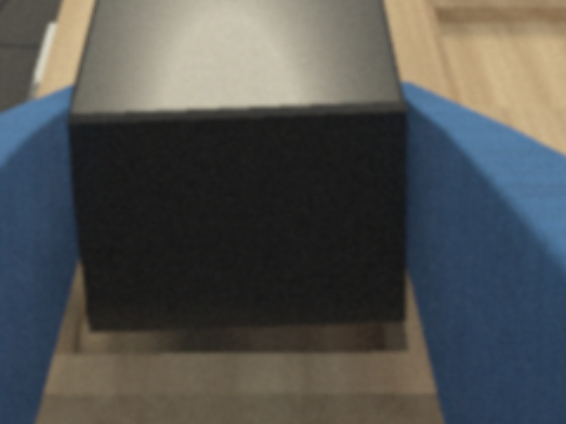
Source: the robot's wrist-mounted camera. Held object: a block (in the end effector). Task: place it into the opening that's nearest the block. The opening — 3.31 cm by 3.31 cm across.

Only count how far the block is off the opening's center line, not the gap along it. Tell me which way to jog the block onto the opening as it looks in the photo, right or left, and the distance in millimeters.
Left, 2.0 millimeters

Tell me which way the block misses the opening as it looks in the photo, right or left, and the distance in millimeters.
Right, 2.0 millimeters

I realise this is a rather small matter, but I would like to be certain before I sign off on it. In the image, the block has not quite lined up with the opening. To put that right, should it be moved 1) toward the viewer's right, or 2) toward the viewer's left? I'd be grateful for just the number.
2

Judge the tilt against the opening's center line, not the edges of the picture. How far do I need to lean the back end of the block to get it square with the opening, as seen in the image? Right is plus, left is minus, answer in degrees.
3°

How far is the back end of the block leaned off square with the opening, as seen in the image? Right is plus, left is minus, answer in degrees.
-3°

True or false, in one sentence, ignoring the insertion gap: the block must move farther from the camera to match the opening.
True, it must move farther from the camera.

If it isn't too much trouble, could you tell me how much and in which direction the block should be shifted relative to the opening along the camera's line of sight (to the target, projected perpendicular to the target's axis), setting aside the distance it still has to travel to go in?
2.4 mm away from the camera
